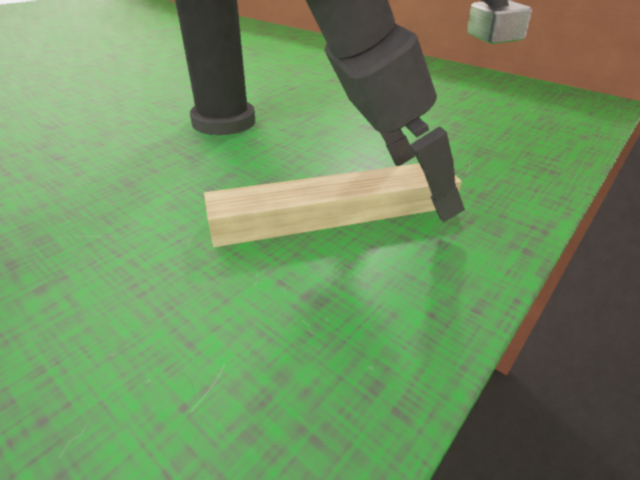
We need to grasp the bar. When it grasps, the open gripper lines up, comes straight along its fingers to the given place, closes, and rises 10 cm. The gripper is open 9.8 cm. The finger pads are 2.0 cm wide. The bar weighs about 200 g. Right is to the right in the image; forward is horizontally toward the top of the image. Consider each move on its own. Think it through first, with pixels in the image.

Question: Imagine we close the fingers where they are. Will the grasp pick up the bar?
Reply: Open fingertips: [406, 162] and [449, 210]
Their height above the table: 1.8 cm
Way in: clear.
The fingers overlap it by 2.0 cm from their tips.
Width at the pads: 4.4 cm
Once gripped, the pads press on it head-on.
Weight: about 200 g
Center of mass: [336, 200]
The pads can hold that.
Answer: Yes.

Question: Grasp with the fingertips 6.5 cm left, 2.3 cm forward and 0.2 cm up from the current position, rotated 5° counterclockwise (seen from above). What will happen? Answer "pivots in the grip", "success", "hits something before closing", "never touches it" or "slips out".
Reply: Open fingertips: [344, 150] and [382, 194]
Their height above the table: 2.0 cm
Way in: a finger hits the bar at [370, 192].
Answer: hits something before closing

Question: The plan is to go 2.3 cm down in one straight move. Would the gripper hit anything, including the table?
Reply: Path of the gripper's tip: [426, 184] to [422, 203]
Height above the table: 1.8 cm to -0.5 cm
After 1.3 cm, a finger hits the table at [395, 176].
Answer: Yes.

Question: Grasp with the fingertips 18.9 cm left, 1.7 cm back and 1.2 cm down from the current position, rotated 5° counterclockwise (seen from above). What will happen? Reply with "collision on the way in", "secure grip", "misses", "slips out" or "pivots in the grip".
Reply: Open fingertips: [233, 177] and [252, 227]
Their height above the table: 0.6 cm
Way in: a finger hits the bar at [221, 217].
Answer: collision on the way in

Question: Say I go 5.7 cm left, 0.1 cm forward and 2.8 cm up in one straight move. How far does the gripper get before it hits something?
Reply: Path of the gripper's tip: [426, 184] to [373, 158]
Height above the table: 1.8 cm to 4.6 cm
Nothing is in the way.
Answer: All the way

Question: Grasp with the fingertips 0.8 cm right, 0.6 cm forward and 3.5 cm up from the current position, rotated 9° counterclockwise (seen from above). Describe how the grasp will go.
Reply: Open fingertips: [411, 131] and [472, 173]
Their height above the table: 5.3 cm
Way in: clear.
Between the pads: nothing. They close 2.0 cm short of it.
Answer: The fingers miss it, and close on air.
